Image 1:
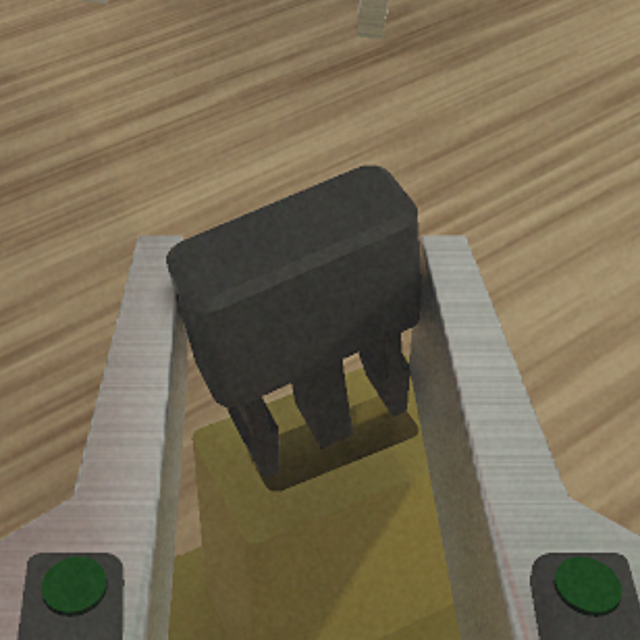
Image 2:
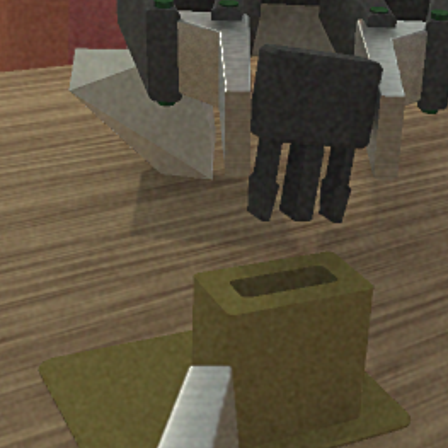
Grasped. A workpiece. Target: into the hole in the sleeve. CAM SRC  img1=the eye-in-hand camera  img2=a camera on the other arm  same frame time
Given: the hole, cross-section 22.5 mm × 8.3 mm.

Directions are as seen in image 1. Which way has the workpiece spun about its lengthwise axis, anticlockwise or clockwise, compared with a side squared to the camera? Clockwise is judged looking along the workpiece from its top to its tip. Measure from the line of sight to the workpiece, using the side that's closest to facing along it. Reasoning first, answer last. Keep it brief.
Across its tip, its midline runs from (252, 454) to (393, 387)
Square to the camera, that would run from (245, 434) to (402, 407)
So it's rolled about 18° anticlockwise
So: Anticlockwise

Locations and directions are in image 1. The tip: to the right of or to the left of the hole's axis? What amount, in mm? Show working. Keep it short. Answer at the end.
Tip at (324, 420), hole at (334, 440)
Gap along the axis ≈ 11.8 mm
Pushed straight in, it lands at (323, 483)
Its miss has a component of 10.0 px to the left
Scale that way ≈ 7.71 px/mm
Offset = 10.0 / 7.71 = 1.3 mm
So: Left, 1.3 mm

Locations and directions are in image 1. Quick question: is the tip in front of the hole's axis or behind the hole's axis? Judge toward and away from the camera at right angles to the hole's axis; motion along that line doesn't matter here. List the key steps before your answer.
Image 1: tip at (324, 420), hole at (334, 440)
Image 2: tip at (294, 217), hole at (284, 280)
Let g be the gap along the axis, d the offset away from image 1's camera, and s the offset to the right in image 1
s ≈ -1.3 mm
In image 1 it looks 2.3 mm out along the axis: 0.64 g + 0.77 d + 0.01 s = 2.3
In image 2 it looks 13.7 mm out along the axis: 0.89 g - 0.46 d = 13.7
Solving: g = 11.9 mm, d = -6.8 mm
So: In front

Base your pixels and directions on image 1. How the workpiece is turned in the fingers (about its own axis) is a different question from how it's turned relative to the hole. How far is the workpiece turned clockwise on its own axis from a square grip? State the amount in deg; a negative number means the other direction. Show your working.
Across its tip, its midline runs from (252, 454) to (393, 387)
Square in the fingers, that would run from (245, 427) to (403, 414)
So it's rolled about 24° anticlockwise
So: -24

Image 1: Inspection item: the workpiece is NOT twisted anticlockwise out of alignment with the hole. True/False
True

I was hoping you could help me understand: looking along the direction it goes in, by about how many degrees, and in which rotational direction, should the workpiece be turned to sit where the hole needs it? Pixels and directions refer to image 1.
2° counterclockwise

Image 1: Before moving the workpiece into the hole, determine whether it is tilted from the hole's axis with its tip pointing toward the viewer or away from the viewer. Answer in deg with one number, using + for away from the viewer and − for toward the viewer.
+8

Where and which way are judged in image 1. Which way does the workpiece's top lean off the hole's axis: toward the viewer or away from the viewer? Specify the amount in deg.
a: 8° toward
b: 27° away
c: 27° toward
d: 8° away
a

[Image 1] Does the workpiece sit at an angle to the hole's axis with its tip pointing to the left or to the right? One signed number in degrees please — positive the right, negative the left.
+6

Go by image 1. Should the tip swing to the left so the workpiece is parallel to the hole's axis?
Yes

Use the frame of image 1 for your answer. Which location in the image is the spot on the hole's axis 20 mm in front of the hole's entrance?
(335, 331)

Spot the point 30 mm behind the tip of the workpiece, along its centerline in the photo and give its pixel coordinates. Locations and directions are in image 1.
(296, 259)

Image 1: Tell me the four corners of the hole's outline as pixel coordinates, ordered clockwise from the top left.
(243, 447), (391, 390), (423, 433), (270, 495)

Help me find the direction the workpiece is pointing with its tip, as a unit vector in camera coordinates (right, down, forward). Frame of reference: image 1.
[0.14, 0.75, 0.65]

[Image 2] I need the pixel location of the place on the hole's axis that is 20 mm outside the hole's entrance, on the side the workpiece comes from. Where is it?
(290, 193)

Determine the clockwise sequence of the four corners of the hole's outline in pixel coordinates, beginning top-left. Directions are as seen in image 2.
(226, 281), (322, 264), (340, 280), (243, 298)

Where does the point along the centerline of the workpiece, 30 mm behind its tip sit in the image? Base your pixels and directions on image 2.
(319, 77)

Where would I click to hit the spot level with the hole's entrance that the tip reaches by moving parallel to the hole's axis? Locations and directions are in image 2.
(291, 266)

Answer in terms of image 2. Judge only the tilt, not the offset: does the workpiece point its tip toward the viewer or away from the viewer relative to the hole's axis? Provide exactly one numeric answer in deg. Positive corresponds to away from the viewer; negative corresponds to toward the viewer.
-8

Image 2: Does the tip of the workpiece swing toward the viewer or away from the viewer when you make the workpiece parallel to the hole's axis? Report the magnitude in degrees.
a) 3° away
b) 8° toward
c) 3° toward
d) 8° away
d
